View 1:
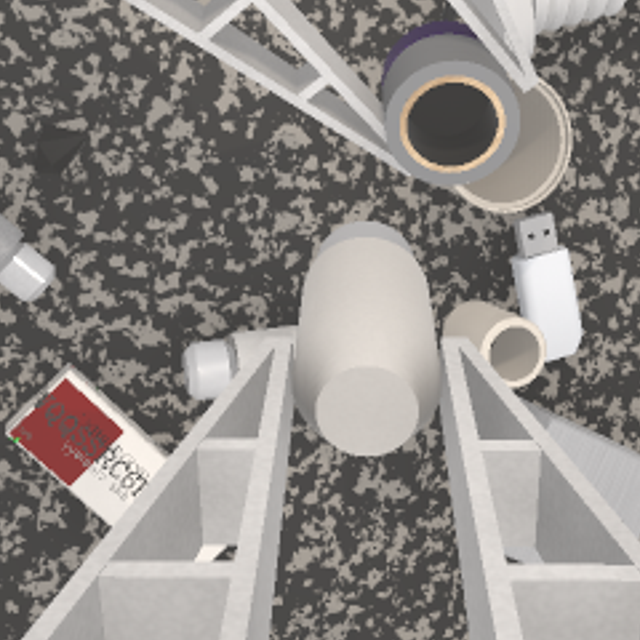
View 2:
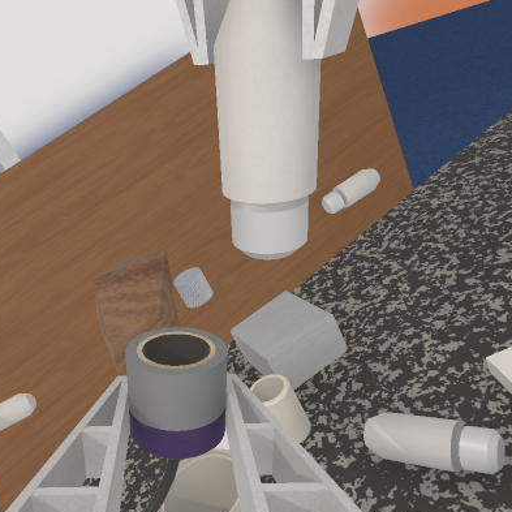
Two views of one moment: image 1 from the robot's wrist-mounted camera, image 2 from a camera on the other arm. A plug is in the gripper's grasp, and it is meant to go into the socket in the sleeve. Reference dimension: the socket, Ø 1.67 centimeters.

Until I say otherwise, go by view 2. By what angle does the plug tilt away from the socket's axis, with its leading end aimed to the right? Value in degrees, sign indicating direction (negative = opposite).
5
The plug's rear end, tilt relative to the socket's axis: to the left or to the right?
Left
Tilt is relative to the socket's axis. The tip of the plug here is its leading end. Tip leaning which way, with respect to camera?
Away from the camera.
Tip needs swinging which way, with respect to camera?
Toward the camera.
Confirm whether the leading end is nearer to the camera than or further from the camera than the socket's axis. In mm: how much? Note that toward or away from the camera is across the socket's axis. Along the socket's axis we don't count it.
Further, 3 mm
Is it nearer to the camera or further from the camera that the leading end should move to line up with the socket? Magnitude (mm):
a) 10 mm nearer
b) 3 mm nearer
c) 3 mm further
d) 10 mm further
b
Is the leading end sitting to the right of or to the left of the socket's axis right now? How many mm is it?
Right, 21 mm
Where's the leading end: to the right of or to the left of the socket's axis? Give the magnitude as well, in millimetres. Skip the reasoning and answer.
Right, 21 mm
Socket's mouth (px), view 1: [452, 125]
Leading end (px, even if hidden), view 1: [365, 261]
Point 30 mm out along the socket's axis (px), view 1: [468, 201]
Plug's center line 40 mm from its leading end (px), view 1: [366, 376]
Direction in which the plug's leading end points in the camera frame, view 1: [0.03, -0.33, 0.94]
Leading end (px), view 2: [269, 248]
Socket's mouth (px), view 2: [176, 349]
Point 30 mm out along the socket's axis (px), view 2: [174, 228]
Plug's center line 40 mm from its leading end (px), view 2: [266, 51]
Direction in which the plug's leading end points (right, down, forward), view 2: [0.11, 0.86, 0.50]
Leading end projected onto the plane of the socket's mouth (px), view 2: [263, 345]
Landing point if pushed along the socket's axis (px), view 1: [363, 195]
